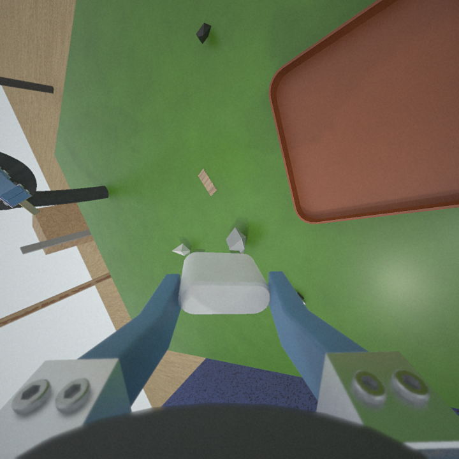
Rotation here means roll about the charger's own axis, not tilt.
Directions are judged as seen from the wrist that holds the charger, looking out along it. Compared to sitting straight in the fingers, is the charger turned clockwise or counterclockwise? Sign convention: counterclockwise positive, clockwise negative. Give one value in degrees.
-7

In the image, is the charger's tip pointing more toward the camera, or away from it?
away
